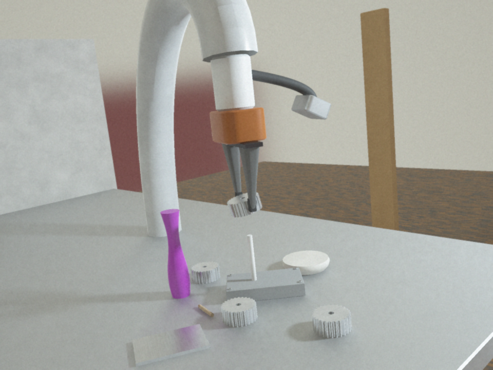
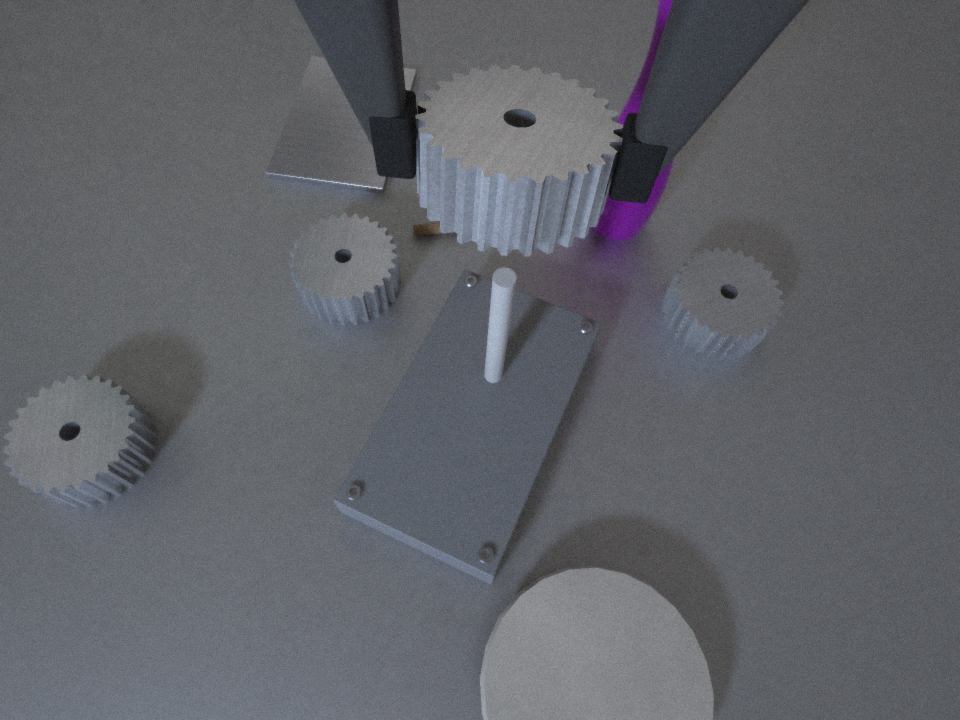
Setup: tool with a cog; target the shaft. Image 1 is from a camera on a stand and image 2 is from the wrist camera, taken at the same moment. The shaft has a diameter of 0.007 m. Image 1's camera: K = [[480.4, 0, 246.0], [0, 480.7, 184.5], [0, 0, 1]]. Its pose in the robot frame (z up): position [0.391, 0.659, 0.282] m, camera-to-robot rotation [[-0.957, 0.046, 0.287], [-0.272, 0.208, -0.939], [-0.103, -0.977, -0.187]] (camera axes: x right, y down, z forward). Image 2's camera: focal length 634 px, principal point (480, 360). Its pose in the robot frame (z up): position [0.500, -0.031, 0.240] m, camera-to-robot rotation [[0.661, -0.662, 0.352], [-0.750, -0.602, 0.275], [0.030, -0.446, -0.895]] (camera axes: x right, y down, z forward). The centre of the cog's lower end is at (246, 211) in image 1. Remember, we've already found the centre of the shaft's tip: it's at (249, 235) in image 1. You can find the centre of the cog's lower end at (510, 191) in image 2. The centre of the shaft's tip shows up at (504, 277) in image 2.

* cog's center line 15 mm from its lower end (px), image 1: (243, 201)
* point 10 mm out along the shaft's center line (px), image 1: (248, 228)
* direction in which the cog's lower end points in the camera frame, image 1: [0.29, 0.93, 0.23]
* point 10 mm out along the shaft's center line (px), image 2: (506, 257)
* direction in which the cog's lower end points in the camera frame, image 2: [-0.06, 0.61, 0.79]
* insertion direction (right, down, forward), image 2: [-0.03, 0.45, 0.89]
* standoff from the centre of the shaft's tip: 36.0 mm
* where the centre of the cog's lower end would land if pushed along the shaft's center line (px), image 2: (501, 275)
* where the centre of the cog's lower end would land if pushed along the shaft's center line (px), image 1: (249, 235)
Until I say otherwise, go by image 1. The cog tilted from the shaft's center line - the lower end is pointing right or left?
right
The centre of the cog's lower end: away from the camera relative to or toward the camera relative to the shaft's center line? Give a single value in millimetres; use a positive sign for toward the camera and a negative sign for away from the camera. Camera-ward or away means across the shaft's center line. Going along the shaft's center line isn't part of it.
+1.0
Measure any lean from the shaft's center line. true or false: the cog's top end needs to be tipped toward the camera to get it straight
false
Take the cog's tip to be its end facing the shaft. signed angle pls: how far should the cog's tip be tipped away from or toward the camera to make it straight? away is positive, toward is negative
-2.9°
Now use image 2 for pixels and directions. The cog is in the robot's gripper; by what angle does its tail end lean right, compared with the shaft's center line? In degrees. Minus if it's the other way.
+0.6
